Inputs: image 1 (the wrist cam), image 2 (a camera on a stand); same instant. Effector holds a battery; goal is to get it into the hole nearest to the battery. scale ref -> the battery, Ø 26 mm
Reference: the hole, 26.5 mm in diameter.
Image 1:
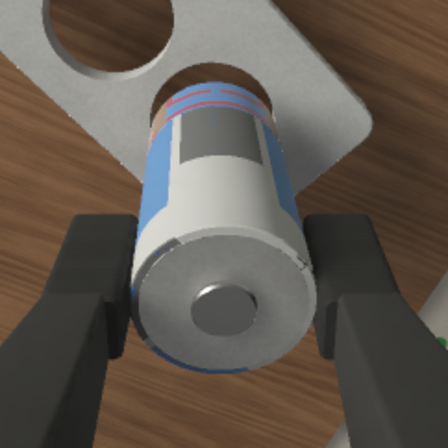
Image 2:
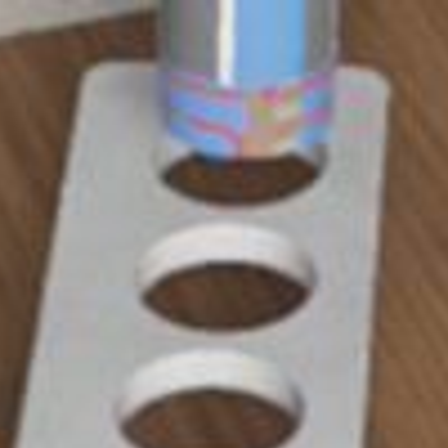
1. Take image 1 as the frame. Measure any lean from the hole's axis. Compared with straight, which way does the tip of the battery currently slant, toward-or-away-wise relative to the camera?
Toward the camera
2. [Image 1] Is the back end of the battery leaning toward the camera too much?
No
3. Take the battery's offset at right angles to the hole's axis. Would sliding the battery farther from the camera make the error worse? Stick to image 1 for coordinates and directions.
Yes
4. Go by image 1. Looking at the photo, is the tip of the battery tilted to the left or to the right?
To the left.
